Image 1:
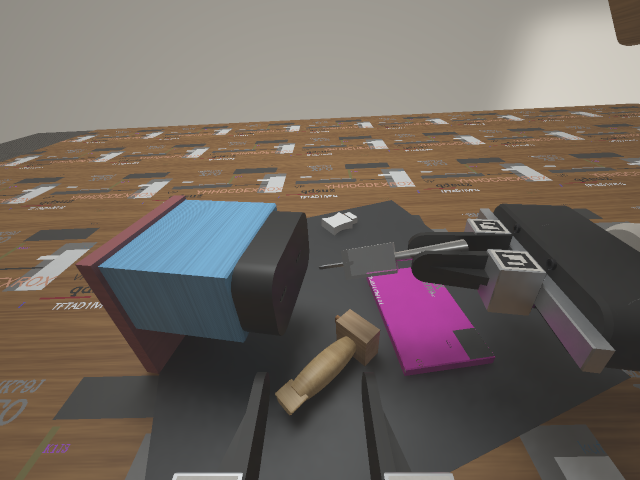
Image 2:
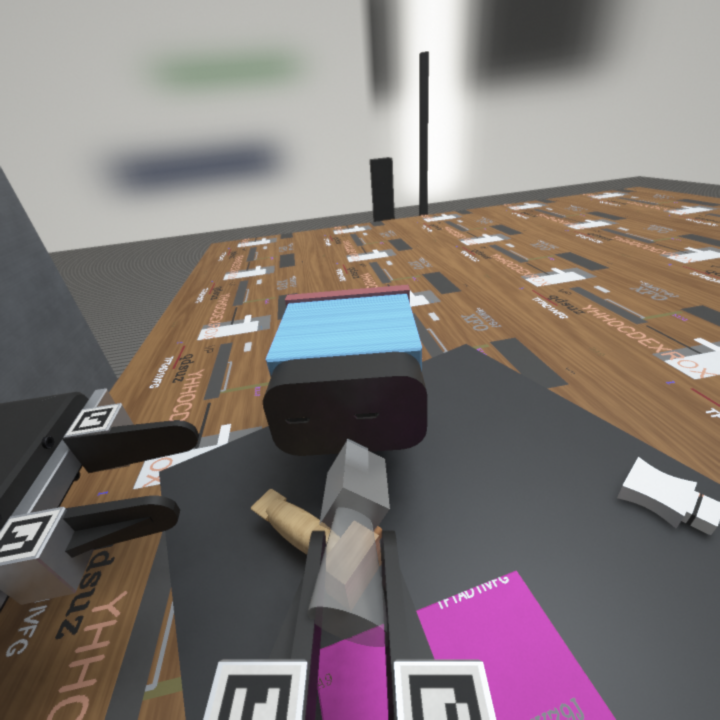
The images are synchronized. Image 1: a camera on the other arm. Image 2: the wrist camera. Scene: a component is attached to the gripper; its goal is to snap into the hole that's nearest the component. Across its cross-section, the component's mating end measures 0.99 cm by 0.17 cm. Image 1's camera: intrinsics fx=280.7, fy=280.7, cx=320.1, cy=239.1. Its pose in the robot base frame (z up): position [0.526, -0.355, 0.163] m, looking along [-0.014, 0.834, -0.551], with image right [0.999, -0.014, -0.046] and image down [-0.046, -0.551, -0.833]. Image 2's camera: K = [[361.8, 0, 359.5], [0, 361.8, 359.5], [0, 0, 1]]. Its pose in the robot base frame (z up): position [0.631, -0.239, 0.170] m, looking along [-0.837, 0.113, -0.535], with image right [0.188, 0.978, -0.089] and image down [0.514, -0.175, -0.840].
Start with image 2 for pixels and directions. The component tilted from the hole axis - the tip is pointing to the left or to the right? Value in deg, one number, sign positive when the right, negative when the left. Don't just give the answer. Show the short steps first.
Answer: Tip at [356, 445]
50 mm back along its center line: [353, 538]
If it were straight, that would be at [355, 569]
The difference has a component of 1.5 px to the left
At about 3.47 px/mm, that's 1.5 / 3.47 = 0.4 mm
Its back end leans asin(0.4 / 50) = 0° that way
Answer: 0
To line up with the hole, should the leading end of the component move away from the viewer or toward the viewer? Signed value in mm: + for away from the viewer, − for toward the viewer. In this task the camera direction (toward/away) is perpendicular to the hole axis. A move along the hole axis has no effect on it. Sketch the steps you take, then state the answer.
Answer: Image 2: tip at [356, 445], hole at [366, 416]
Image 1: tip at [321, 267], hole at [298, 257]
Let g be the gap along the axis, d the offset away from image 2's camera, and s the offset to the right in image 2
s ≈ -4.2 mm
In image 2 it looks 11.8 mm out along the axis: 0.66 g + 0.75 d + 0.01 s = 11.8
In image 1 it looks 13.6 mm out along the axis: 0.97 g + 0.13 d + 0.2 s = 13.6
Solving: g = 14.5 mm, d = 3.0 mm
Answer: -3.0
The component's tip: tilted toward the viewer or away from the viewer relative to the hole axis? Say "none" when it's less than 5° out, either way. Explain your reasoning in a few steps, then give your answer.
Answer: If it were straight, the component would be seen about 46° from end-on
It's seen about 31° from end-on
Its back end leans 46 - 31 = 15° toward the viewer, so its tip points away from the viewer
Answer: away
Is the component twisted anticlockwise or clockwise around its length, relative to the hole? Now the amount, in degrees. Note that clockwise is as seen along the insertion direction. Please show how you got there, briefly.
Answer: Across its tip, its midline runs from [347, 440] to [366, 449]
Matched to the hole, that would run from [345, 445] to [367, 444]
So it's rolled about 33° clockwise
Answer: clockwise, 33°
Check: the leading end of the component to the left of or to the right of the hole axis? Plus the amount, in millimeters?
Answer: left, 4.2 mm
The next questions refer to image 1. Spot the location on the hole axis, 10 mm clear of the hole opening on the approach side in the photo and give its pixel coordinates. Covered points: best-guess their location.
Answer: [315, 258]
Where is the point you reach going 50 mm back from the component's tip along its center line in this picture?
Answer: [412, 254]
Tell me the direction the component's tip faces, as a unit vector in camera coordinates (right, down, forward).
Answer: [-0.94, 0.17, 0.30]
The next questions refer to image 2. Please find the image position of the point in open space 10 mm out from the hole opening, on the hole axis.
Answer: [366, 432]
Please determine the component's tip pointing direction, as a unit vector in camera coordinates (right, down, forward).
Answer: [0.01, -0.30, 0.95]
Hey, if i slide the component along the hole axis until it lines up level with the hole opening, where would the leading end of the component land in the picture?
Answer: [357, 421]
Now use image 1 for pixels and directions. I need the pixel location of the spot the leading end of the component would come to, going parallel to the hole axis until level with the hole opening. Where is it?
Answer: [296, 265]
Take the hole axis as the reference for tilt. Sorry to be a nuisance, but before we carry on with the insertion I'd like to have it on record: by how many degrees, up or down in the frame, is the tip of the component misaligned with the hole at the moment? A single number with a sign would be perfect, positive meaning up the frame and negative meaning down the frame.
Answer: -12°
